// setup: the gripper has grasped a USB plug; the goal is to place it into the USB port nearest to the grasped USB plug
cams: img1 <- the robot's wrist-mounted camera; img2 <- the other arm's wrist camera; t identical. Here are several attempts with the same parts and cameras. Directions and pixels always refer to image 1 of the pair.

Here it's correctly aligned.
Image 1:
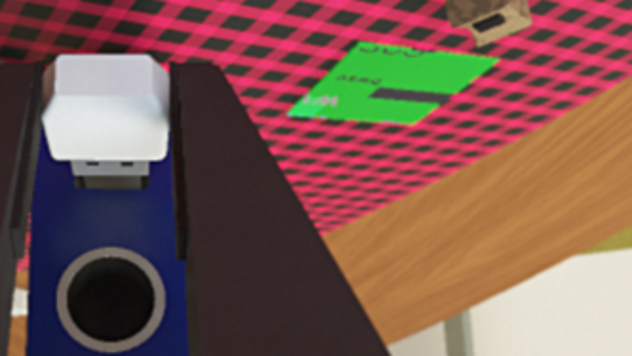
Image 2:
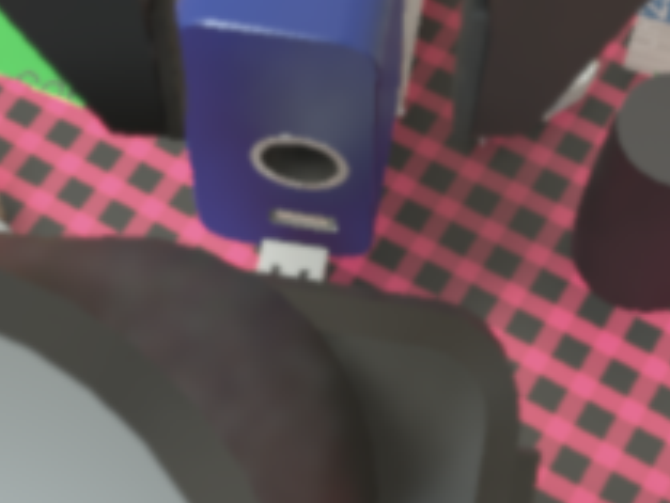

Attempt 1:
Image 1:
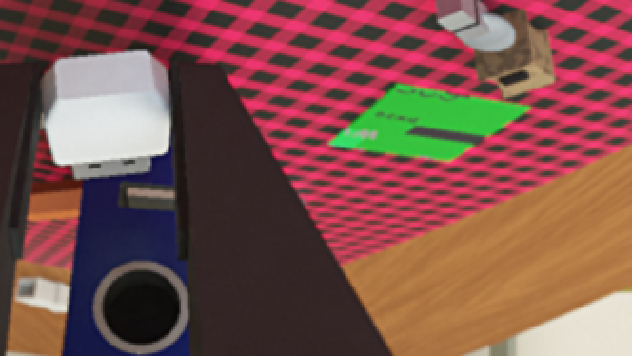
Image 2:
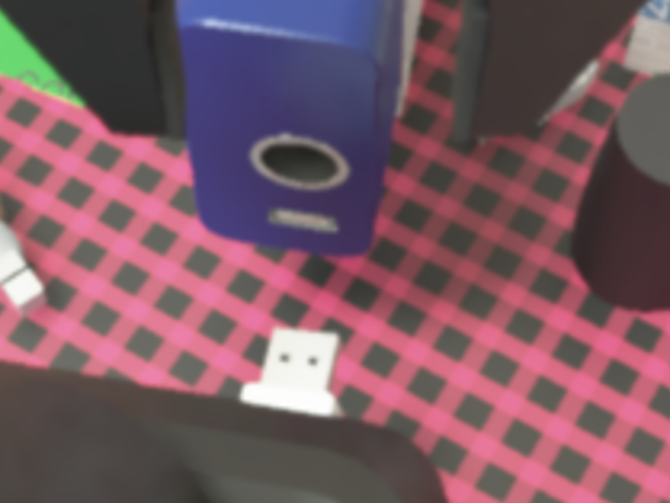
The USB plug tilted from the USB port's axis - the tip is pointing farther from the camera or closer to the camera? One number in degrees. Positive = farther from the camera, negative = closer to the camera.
+0.6
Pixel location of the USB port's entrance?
[152, 196]
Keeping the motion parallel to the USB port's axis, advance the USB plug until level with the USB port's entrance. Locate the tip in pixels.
[120, 205]

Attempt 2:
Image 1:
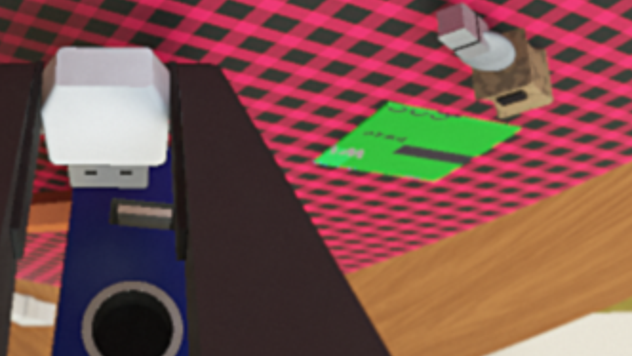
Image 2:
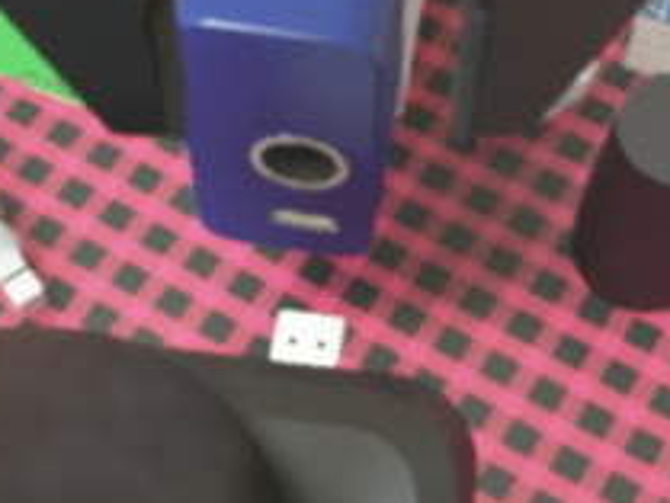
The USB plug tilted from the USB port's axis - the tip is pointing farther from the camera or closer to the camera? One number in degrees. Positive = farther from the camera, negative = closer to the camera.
-4.4
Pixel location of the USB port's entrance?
[144, 214]
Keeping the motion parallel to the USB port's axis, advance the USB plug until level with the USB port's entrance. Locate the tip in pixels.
[112, 210]

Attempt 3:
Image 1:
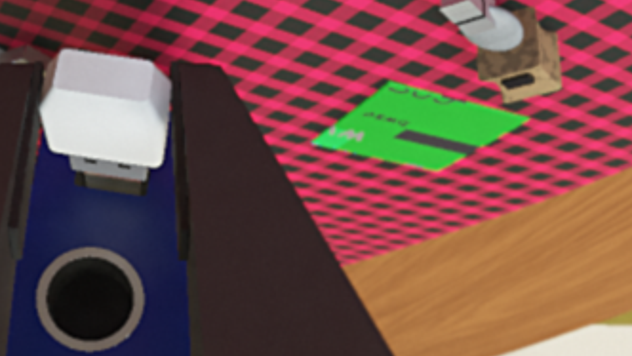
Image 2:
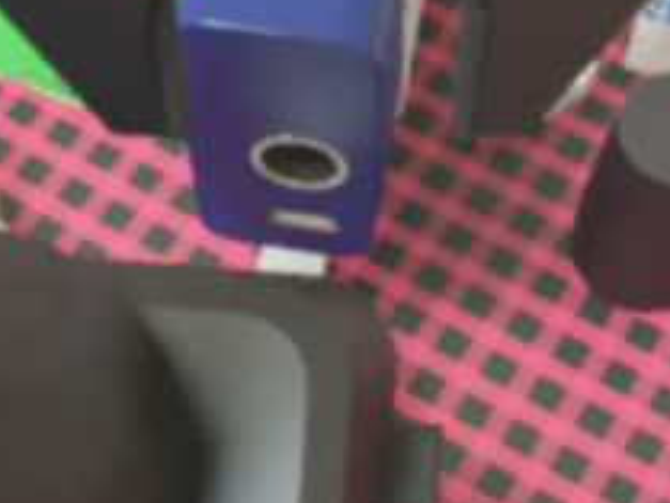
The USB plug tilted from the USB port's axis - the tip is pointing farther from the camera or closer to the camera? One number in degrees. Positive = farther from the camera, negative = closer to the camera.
+0.1
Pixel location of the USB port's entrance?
[112, 177]
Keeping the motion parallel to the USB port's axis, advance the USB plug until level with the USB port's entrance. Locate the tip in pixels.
[112, 177]
